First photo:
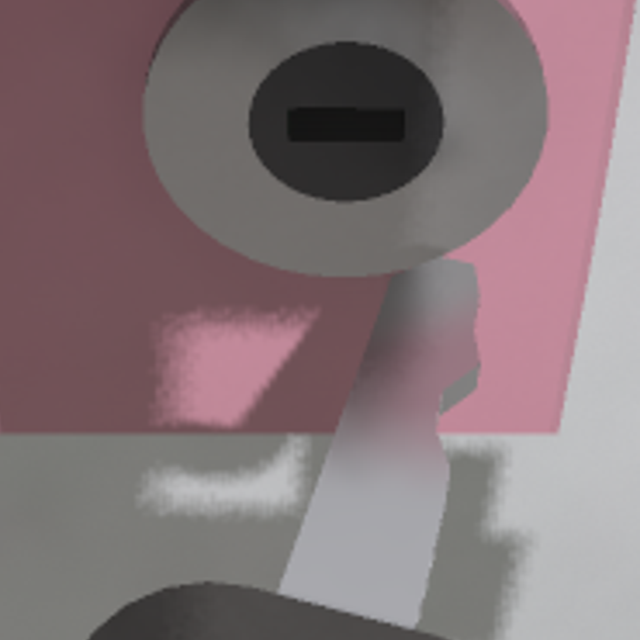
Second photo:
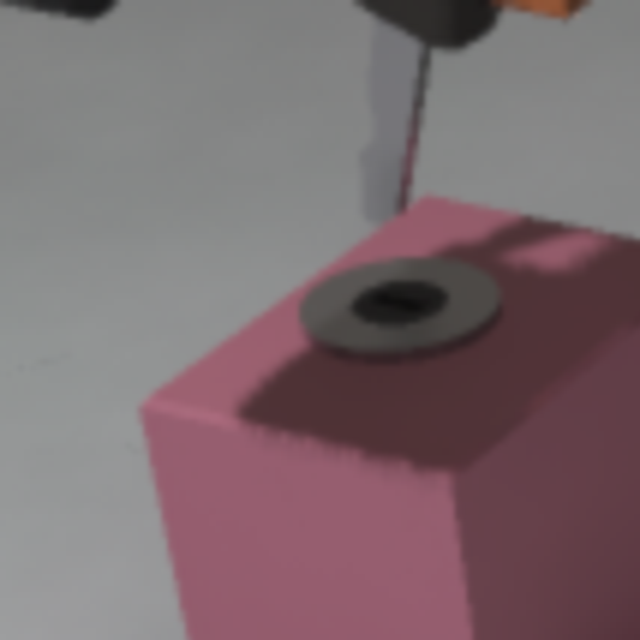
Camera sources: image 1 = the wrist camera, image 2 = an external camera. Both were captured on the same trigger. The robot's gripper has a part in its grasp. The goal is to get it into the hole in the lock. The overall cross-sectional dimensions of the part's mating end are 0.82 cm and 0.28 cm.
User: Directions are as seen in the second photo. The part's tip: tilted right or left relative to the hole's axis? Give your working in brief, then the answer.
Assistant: Tip at [376, 219]
30 mm back along its center line: [404, 25]
If it were straight, that would be at [345, 12]
The difference has a component of 57.2 px right
At about 7.2 px/mm, that's 57.2 / 7.2 = 7.9 mm
Its back end leans asin(7.9 / 30) = 15° that way, so its tip points left
Final answer: left
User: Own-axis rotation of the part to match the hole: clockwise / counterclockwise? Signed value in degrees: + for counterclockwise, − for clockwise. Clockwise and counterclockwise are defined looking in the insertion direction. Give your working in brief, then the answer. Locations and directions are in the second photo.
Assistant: Across its tip, its midline runs from [369, 215] to [382, 223]
Matched to the hole, that would run from [369, 215] to [383, 223]
So it's rolled about 2° clockwise
Final answer: 2
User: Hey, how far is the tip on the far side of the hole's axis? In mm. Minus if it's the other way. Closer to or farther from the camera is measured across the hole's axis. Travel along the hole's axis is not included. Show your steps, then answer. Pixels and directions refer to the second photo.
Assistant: The second photo: tip at [376, 219], hole at [399, 302]
The first photo: tip at [455, 273], hole at [346, 124]
Let g be the gap along the axis, d the offset away from the second photo's camera, and s the offset to the right in the second photo
s ≈ -1.6 mm
In the second photo it looks 11.8 mm out along the axis: 0.9 g + 0.43 d = 11.8
In the first photo it looks 7.5 mm across the axis (right is positive): 0.58 d - 0.81 s = 7.5
Solving: g = 8.0 mm, d = 10.7 mm
Final answer: 10.7
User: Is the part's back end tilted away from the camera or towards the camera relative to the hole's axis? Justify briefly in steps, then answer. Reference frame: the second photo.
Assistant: If it were straight, the part would be seen about 66° from end-on
It's seen about 60° from end-on
Its back end leans 66 - 60 = 6° towards the camera, so its tip points away from the camera
Final answer: towards
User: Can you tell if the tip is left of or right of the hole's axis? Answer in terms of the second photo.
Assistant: left
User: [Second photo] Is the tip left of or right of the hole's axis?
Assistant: left
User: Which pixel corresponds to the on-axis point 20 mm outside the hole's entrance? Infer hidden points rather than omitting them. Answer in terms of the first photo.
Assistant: [352, 309]
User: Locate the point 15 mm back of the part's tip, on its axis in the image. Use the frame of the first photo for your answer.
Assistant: [406, 431]
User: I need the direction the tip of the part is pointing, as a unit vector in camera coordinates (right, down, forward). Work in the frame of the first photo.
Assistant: [0.29, -0.78, 0.56]
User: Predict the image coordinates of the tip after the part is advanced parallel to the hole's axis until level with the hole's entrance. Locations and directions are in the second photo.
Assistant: [384, 271]
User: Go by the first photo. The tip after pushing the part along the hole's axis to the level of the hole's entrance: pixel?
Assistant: [447, 205]
